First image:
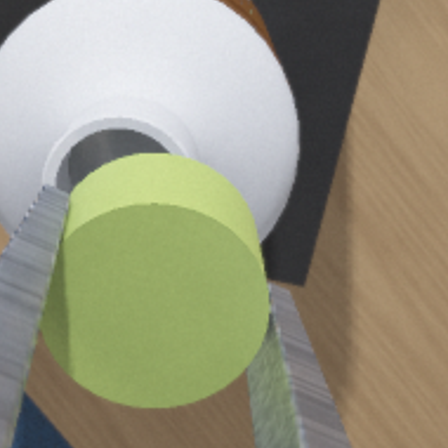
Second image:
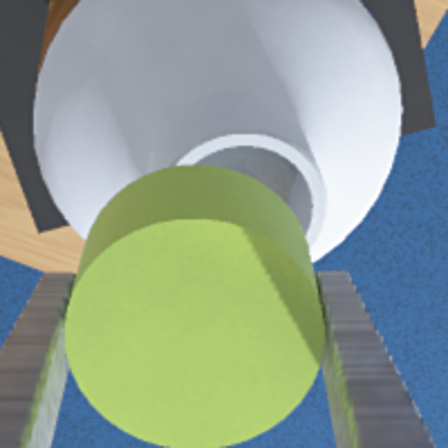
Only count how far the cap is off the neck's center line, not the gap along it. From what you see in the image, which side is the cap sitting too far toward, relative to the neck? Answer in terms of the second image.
The left

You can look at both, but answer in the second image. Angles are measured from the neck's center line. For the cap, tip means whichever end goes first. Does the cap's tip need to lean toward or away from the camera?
It needs to lean toward the camera.

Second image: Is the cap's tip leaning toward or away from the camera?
It's leaning away from the camera.

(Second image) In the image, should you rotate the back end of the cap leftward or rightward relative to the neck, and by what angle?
Rightward, 4°

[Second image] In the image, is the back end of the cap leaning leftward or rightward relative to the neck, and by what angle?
Leftward, 4°

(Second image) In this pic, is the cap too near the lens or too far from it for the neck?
Too near
